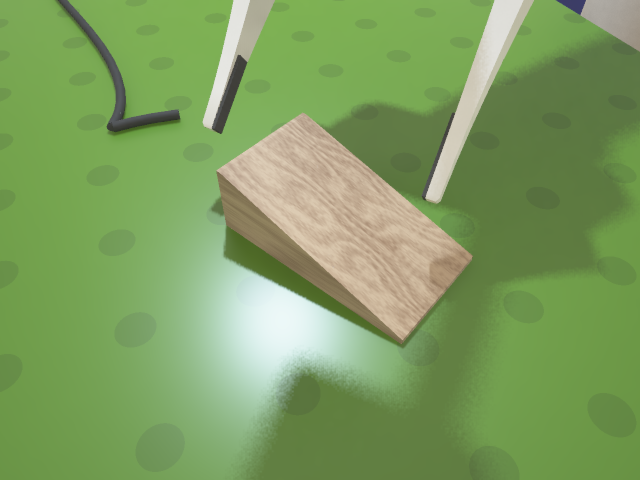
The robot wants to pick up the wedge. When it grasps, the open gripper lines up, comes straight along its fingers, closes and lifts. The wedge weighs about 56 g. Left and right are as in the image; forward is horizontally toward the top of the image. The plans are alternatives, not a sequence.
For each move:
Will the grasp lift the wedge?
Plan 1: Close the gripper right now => No
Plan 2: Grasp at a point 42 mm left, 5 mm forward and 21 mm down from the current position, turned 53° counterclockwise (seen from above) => No
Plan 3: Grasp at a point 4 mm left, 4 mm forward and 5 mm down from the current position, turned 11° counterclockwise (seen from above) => No
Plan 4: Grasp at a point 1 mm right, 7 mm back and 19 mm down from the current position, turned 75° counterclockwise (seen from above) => Yes
